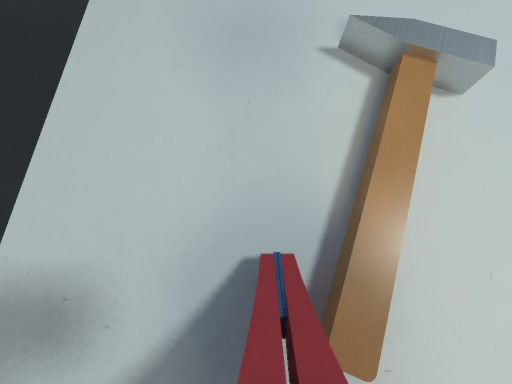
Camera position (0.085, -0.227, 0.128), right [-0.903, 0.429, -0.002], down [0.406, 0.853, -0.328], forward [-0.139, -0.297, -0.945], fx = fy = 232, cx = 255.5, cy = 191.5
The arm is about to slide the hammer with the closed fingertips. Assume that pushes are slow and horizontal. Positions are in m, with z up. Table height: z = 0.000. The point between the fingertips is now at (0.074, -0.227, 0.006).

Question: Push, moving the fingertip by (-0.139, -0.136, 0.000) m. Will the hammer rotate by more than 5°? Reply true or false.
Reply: true
